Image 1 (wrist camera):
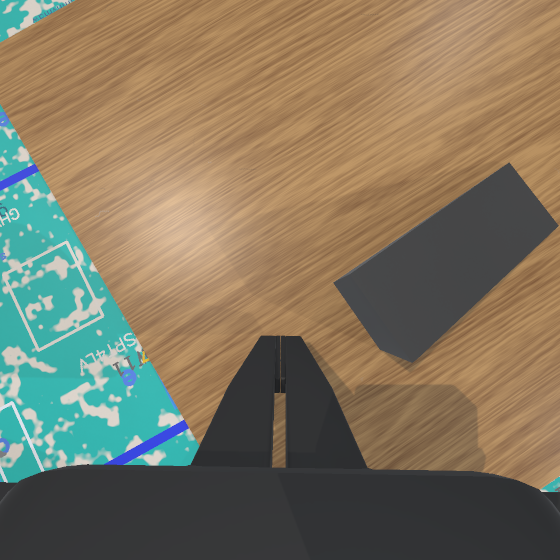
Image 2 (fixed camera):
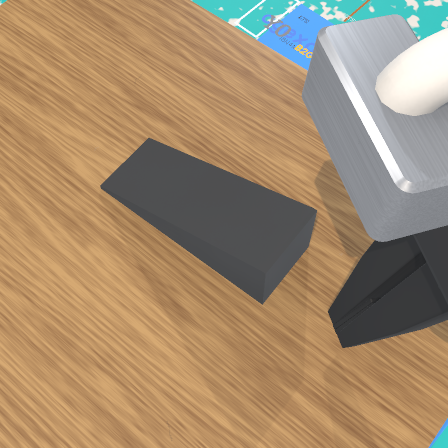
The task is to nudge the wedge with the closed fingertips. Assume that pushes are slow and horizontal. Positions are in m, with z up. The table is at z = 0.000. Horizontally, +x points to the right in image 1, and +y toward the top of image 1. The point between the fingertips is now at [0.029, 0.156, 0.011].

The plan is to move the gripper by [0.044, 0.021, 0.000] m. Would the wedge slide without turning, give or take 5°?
Yes

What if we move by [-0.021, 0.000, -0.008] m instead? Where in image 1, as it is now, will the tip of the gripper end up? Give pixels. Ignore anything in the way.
[237, 340]
